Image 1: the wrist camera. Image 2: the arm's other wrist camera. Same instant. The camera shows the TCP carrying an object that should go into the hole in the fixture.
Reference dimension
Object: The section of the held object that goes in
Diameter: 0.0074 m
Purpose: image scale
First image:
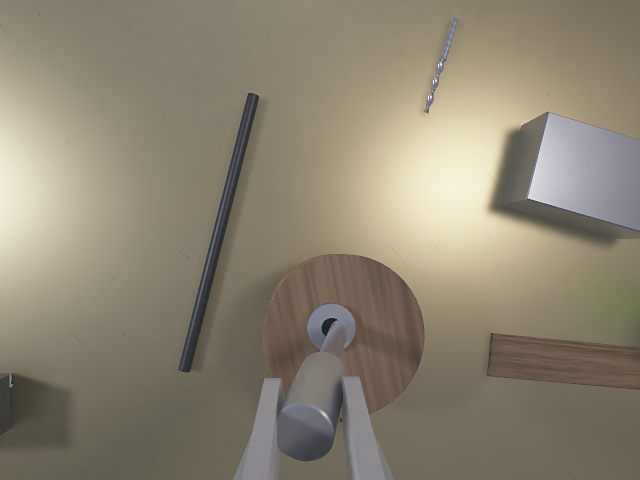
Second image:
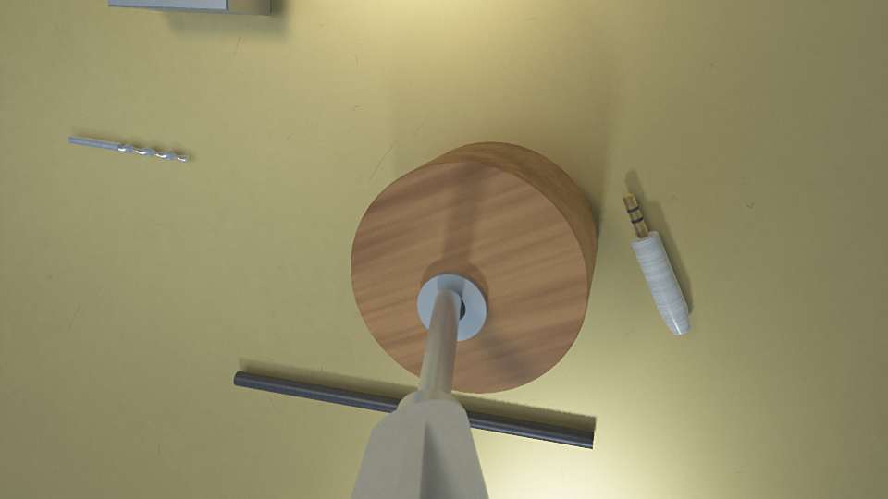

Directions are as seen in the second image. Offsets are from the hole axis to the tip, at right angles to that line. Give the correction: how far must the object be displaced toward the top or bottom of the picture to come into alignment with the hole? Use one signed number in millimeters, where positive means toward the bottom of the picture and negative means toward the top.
+3.0 mm
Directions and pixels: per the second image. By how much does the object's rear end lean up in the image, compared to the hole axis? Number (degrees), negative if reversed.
-11
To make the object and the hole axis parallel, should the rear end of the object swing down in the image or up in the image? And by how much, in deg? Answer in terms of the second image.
up, 11 degrees
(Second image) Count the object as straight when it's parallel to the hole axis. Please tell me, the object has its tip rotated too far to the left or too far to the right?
Too far to the left.
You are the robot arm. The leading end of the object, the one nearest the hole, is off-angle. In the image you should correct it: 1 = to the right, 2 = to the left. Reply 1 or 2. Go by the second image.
1
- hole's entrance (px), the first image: (331, 328)
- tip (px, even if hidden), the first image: (339, 328)
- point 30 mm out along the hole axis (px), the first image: (340, 342)
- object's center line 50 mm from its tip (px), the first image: (320, 382)
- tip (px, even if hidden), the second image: (447, 300)
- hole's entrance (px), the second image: (451, 308)
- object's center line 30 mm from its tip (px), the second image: (437, 370)
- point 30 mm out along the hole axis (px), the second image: (417, 355)
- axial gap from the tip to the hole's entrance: 1.7 mm
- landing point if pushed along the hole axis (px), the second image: (449, 297)
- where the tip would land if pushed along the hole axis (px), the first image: (339, 328)
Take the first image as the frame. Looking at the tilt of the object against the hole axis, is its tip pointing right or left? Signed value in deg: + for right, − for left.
13
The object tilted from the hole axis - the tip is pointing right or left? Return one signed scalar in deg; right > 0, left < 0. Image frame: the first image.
13
